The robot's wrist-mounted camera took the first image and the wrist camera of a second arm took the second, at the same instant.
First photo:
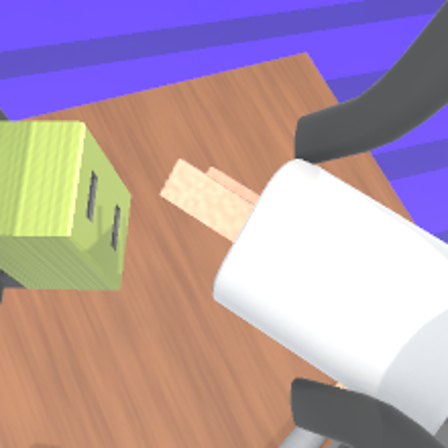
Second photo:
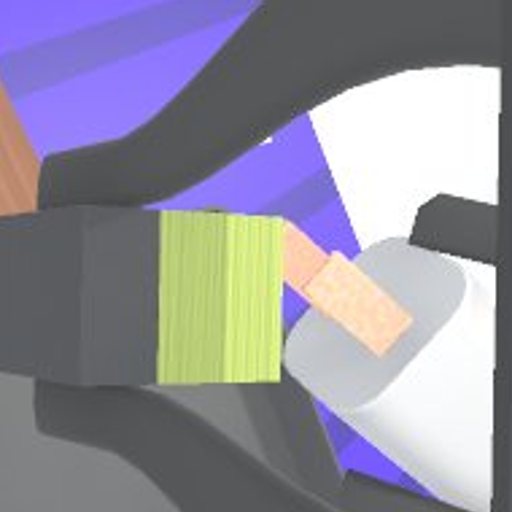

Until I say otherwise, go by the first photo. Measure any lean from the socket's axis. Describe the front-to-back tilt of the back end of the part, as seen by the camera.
Leaning toward the camera
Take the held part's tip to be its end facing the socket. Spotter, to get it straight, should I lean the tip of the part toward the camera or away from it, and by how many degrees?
Toward the camera, 13°
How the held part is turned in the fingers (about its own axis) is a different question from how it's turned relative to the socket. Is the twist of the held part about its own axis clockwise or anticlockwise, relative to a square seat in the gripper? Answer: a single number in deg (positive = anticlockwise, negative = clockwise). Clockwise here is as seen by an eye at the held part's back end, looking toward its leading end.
+3
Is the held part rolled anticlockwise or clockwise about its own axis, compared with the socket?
anticlockwise
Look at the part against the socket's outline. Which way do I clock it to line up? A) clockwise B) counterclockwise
A
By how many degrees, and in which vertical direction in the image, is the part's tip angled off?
30° up
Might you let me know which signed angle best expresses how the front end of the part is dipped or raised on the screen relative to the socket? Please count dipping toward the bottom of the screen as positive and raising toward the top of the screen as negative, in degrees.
-30°
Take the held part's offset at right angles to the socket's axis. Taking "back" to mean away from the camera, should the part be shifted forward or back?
forward
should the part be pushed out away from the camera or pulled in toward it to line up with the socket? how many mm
pulled in toward the camera, 2 mm
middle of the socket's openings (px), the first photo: x=104, y=212
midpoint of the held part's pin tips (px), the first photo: x=186, y=179
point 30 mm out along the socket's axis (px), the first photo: x=291, y=215
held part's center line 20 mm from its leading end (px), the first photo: x=288, y=244
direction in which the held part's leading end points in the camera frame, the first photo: [-0.82, -0.53, 0.21]
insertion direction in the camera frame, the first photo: [-1.00, -0.02, 0.08]
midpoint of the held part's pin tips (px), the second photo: x=294, y=253
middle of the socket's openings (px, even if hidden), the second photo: x=211, y=297
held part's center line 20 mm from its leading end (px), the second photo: x=388, y=336
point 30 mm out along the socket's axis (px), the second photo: x=391, y=301
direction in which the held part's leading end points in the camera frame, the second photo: [-0.74, -0.55, -0.39]
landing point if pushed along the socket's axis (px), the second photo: x=213, y=249
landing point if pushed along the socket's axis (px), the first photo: x=108, y=178
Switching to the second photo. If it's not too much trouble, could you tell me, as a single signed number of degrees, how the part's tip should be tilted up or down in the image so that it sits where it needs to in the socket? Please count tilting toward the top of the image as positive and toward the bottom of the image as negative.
-32°
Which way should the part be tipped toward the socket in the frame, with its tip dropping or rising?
dropping
